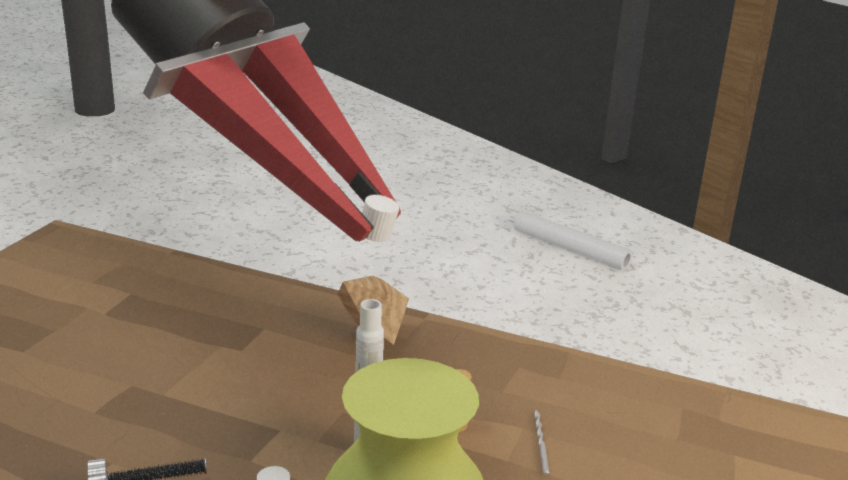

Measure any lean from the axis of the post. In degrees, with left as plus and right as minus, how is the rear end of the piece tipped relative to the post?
-12°
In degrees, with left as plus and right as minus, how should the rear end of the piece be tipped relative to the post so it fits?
+12°
